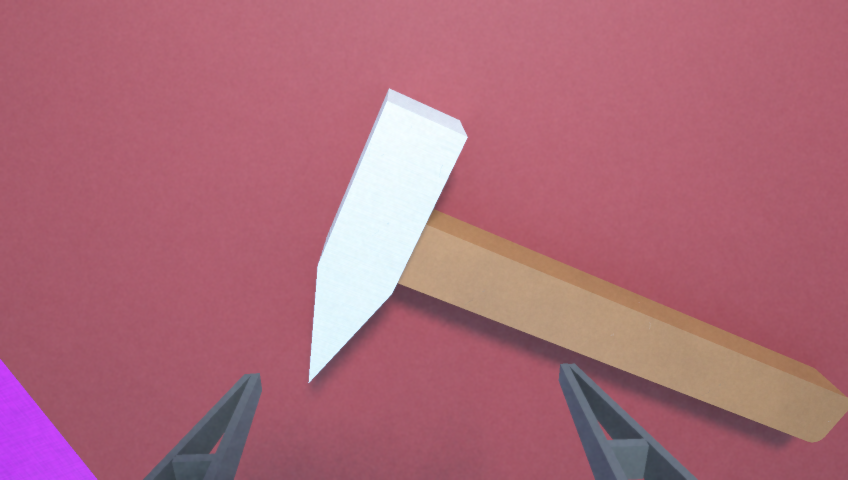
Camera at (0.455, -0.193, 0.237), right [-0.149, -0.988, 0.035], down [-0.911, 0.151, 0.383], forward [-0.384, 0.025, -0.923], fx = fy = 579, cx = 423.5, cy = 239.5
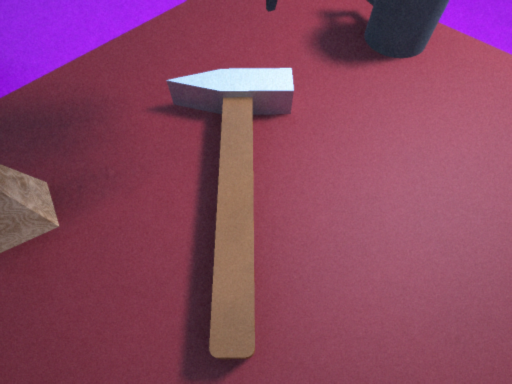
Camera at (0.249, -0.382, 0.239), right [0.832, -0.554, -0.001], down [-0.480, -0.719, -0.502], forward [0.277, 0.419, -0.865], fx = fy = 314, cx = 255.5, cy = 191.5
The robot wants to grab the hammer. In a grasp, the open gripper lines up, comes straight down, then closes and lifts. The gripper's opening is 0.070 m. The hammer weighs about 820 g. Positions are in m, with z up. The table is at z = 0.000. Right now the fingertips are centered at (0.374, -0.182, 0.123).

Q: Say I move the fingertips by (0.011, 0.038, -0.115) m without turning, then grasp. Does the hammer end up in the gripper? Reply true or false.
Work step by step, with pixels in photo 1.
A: Open fingertips: (226, 202) and (396, 198)
Their height above the table: 0.008 m
Way in: a finger hits the hammer at (401, 223).
Answer: false

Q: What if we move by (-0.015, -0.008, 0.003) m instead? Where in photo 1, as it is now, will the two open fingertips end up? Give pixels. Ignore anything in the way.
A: (305, 436) and (597, 426)
